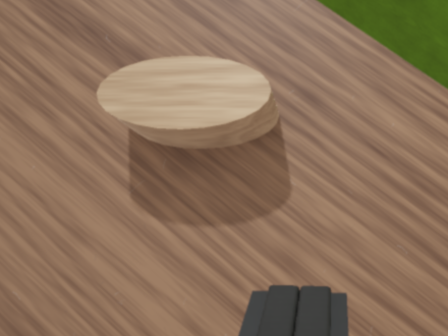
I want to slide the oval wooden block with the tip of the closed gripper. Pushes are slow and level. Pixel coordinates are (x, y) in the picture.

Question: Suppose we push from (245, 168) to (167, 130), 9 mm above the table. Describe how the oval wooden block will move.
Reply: It slides, and turns clockwise by about 15° (seen from above).
